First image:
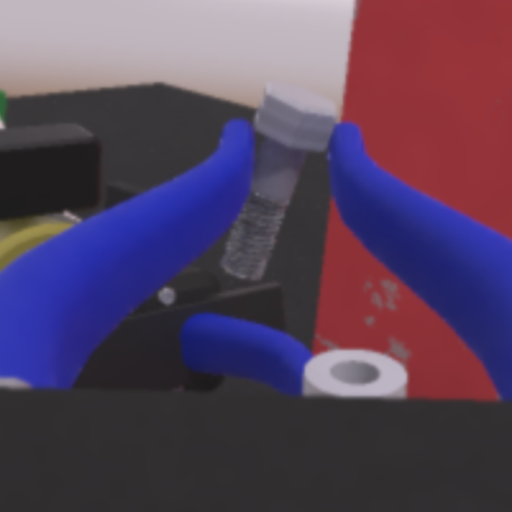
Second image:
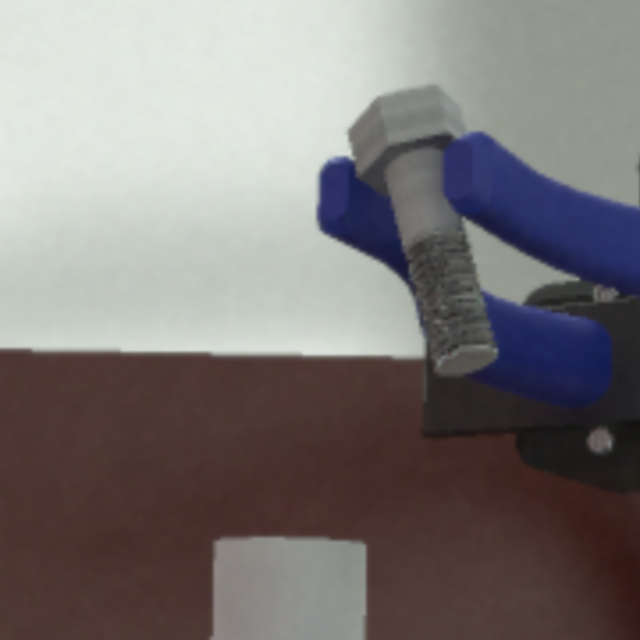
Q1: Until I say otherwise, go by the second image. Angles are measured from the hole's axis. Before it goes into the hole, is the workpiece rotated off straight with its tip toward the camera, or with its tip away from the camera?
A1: It's rotated with its tip toward the camera.
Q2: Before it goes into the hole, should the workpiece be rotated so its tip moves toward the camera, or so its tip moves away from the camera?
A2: It should be rotated so its tip moves away from the camera.
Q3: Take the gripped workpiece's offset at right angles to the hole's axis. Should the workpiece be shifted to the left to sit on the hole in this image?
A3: Yes
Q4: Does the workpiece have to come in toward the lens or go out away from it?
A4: out
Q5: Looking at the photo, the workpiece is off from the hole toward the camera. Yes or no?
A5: Yes
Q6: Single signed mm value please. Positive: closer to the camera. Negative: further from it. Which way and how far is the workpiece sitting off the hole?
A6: 6.2
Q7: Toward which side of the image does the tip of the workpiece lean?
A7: Right
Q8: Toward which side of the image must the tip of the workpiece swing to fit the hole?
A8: Left
